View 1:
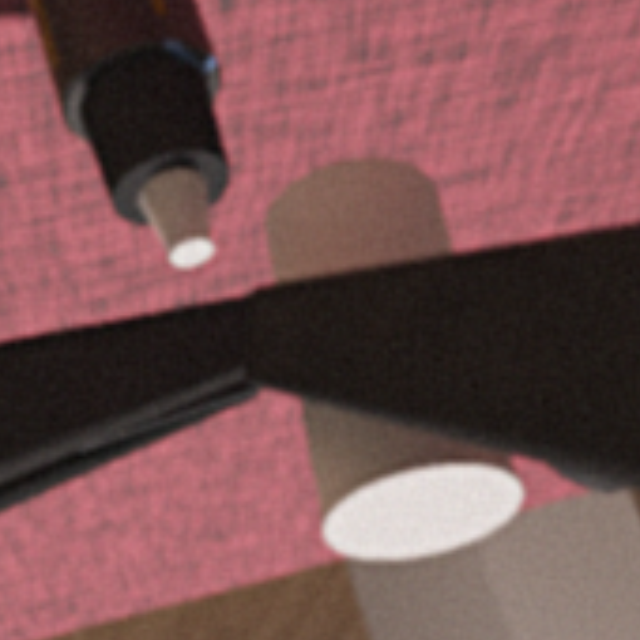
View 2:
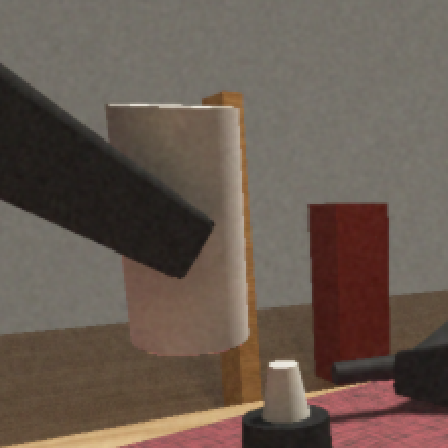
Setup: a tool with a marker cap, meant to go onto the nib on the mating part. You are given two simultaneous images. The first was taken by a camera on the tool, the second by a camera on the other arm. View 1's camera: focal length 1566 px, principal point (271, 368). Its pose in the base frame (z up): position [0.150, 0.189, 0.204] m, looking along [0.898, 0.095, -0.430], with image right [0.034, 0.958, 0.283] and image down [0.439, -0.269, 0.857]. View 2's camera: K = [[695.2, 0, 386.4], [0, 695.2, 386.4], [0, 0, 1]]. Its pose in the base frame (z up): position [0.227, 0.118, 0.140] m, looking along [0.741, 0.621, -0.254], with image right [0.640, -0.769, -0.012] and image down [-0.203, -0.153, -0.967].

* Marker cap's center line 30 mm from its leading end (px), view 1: (408, 453)
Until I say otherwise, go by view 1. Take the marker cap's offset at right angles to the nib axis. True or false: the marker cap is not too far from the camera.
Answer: True
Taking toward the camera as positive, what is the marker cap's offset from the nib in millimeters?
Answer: 2.5 mm
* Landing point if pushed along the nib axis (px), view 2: (193, 355)
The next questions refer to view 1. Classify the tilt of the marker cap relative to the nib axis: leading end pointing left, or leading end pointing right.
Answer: Right
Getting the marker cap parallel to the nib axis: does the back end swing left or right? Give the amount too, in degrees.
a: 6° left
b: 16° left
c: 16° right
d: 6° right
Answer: d
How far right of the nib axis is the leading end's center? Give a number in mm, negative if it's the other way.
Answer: 18.0
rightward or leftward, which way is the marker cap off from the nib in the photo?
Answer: rightward
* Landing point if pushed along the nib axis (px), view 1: (342, 188)
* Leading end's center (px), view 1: (350, 211)
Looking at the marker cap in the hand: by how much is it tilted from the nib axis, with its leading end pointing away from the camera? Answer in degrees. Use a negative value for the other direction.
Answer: 5
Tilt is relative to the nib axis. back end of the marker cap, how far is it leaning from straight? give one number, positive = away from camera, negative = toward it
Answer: -5°
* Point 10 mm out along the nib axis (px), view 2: (280, 302)
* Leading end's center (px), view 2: (191, 338)
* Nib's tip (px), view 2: (283, 364)
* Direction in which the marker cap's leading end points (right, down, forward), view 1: [-0.17, -0.85, 0.50]
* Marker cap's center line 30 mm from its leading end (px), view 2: (177, 153)
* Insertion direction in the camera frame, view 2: [0.01, 0.97, 0.25]
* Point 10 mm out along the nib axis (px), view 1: (216, 329)
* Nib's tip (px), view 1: (192, 253)
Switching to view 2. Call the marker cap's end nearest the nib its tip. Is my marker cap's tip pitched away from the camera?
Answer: Yes.
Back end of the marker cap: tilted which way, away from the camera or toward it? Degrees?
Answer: Toward the camera, 8°
